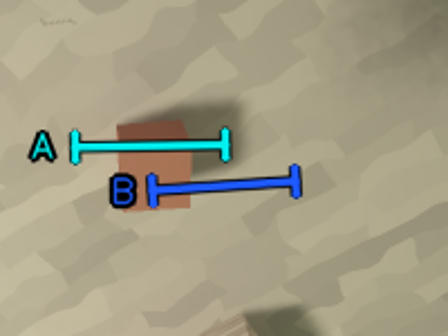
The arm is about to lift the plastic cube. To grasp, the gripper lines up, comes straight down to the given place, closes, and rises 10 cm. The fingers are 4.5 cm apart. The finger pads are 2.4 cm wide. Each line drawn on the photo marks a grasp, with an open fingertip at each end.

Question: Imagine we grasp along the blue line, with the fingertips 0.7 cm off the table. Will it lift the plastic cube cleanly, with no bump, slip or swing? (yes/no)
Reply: no
